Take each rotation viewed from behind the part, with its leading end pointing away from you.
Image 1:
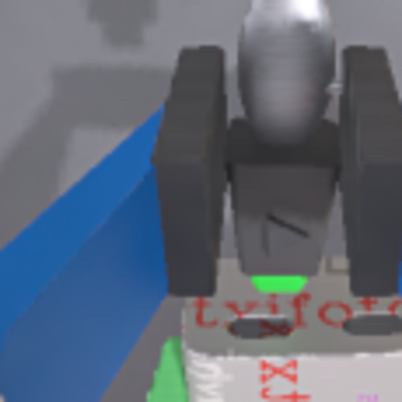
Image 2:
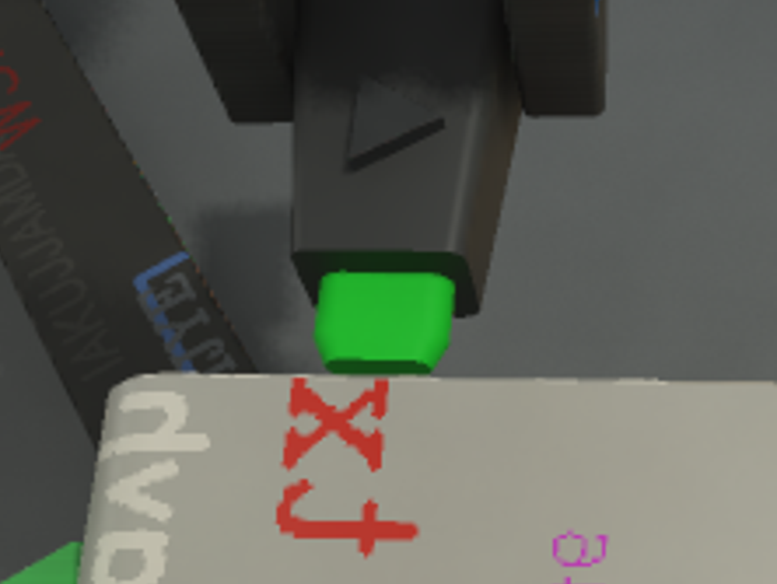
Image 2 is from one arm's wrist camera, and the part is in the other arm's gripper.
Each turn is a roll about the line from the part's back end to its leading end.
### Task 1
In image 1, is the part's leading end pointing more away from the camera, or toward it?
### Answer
Away

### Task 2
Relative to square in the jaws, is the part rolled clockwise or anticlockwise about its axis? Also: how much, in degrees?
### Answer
0°
